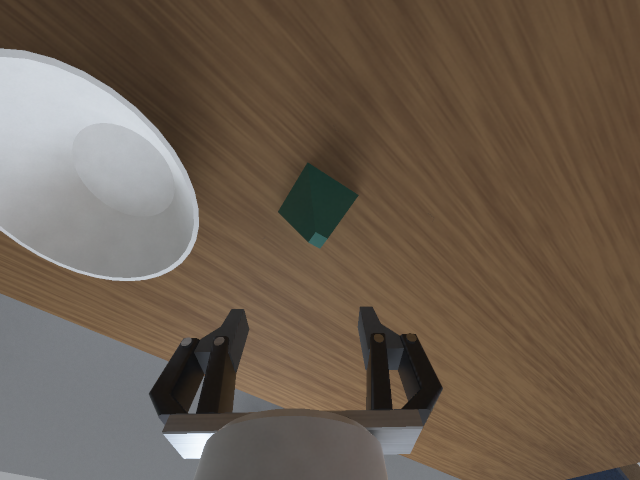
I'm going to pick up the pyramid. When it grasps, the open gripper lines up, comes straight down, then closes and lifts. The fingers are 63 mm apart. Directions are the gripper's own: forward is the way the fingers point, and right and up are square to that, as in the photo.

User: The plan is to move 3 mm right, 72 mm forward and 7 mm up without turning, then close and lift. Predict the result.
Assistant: It slips out as the fingers close.

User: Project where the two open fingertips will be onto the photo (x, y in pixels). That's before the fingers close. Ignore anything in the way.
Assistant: (271, 240) and (349, 239)

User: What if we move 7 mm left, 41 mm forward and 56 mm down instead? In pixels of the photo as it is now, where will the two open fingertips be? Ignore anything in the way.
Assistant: (262, 324) and (337, 323)

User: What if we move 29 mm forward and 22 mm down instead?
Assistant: (262, 308) and (350, 306)
